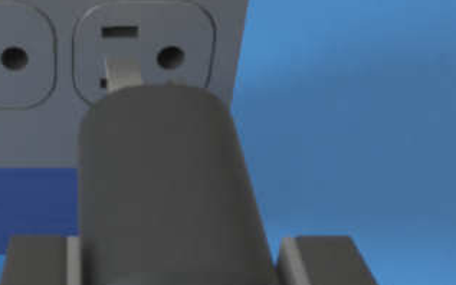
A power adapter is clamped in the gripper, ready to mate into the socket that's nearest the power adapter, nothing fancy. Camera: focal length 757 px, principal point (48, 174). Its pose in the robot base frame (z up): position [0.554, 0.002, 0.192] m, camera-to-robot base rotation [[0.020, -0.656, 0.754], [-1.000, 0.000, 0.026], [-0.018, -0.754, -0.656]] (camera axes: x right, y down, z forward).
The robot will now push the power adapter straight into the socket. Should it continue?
Yes. It's lined up and straight, so guide it straight in.

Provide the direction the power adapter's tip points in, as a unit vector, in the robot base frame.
[1.00, 0.00, -0.01]

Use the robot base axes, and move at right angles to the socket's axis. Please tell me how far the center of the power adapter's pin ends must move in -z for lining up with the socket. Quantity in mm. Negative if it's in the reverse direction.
0.0

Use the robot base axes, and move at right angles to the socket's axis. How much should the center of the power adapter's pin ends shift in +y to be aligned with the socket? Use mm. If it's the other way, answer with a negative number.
-0.1

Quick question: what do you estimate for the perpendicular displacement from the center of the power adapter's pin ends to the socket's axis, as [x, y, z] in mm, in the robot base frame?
[0.0, -0.1, 0.0]

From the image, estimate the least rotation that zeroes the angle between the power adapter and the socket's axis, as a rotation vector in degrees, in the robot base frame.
[0, -1, 0]
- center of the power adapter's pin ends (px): (145, 85)
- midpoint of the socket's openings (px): (142, 58)
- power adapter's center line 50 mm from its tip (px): (171, 271)
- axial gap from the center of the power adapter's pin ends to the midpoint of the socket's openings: 10.2 mm
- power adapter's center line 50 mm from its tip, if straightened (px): (171, 273)
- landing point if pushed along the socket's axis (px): (142, 58)
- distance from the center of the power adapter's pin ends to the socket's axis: 0.1 mm
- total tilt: 1°
